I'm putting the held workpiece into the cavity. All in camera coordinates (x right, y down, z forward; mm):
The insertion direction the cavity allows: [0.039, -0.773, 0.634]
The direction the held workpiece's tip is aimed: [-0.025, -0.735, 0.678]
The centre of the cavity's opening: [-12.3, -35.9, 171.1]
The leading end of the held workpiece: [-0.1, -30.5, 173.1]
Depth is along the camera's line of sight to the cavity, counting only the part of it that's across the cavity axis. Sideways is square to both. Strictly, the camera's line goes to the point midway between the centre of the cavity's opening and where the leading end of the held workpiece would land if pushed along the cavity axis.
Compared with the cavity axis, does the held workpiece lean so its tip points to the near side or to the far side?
Far side
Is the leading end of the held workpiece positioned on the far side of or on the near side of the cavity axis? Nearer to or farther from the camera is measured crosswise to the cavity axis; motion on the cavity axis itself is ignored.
Far side
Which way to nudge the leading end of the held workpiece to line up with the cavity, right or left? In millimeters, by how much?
13 mm left
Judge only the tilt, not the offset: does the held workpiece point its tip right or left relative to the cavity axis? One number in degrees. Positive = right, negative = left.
-3
